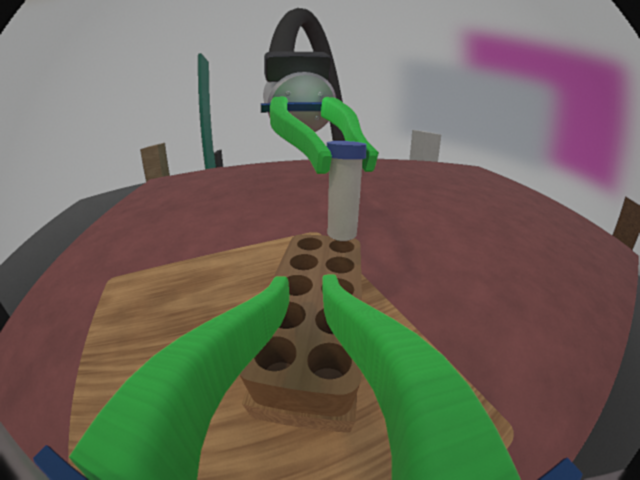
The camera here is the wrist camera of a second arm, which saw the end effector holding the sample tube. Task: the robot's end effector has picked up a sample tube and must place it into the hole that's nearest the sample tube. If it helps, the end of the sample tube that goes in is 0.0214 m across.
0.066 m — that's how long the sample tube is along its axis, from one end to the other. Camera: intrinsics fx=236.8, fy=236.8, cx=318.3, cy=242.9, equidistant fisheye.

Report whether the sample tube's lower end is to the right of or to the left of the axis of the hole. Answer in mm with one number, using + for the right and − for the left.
0.0
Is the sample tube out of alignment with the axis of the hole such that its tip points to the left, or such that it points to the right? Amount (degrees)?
0.0°
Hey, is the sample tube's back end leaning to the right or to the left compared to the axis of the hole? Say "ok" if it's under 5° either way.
ok
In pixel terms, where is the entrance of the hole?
(340, 264)
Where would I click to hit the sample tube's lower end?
(342, 234)
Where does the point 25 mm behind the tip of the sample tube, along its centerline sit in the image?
(343, 202)
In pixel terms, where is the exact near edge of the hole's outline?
(339, 273)
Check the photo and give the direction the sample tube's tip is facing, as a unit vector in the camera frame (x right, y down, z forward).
[-0.01, 0.86, 0.50]
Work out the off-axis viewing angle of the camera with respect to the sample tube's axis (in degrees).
62.2°
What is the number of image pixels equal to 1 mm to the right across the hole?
1.3
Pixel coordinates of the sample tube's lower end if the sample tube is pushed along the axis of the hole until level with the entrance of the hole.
(340, 264)
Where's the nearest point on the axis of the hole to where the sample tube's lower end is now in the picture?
(342, 234)
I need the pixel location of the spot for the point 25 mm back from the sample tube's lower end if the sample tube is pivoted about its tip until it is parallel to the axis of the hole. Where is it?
(343, 202)
